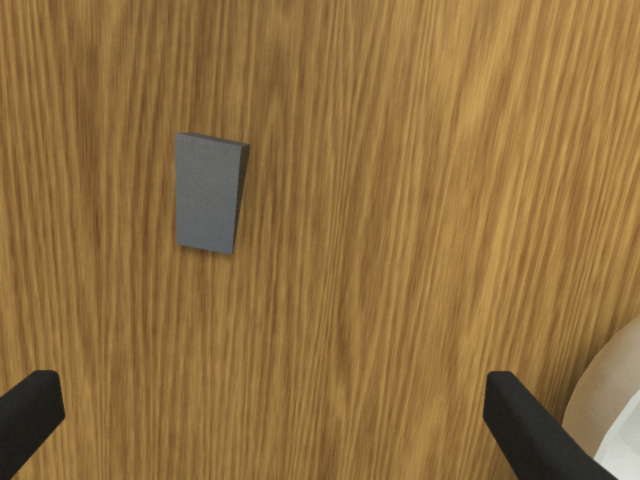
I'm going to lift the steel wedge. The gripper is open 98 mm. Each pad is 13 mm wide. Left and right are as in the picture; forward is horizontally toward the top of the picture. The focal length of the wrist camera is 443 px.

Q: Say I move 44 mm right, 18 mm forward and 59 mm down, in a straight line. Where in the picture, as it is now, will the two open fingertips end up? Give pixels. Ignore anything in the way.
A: (273, 250) and (550, 251)

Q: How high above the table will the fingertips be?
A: 36 mm

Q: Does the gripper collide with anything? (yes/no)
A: no

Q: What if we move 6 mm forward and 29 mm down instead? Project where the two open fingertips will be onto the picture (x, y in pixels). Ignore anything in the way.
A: (115, 319) and (450, 320)

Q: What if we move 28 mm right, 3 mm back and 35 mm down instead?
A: (216, 338) and (531, 338)

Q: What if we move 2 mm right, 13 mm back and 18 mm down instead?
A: (111, 398) and (463, 399)

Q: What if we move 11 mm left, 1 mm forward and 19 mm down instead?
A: (60, 353) and (418, 354)

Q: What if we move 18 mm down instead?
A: (98, 357) and (460, 358)

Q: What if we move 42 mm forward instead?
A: (33, 217) and (502, 218)
